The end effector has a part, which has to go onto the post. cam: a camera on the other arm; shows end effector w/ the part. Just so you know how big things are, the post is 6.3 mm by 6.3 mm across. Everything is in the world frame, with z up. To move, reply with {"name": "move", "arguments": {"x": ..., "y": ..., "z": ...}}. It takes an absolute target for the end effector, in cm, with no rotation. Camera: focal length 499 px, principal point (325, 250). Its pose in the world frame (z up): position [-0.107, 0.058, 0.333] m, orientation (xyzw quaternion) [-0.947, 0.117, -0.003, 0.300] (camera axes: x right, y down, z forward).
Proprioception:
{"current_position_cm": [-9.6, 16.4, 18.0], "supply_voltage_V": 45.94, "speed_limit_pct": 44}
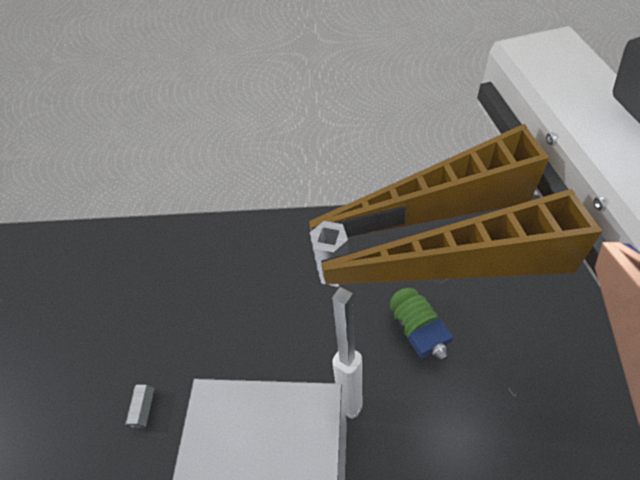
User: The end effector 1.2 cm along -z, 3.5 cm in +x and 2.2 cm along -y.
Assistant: {"name": "move", "arguments": {"x": -6.1, "y": 14.2, "z": 16.8}}

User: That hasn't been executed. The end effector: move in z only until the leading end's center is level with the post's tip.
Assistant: {"name": "move", "arguments": {"x": -9.6, "y": 16.4, "z": 16.6}}
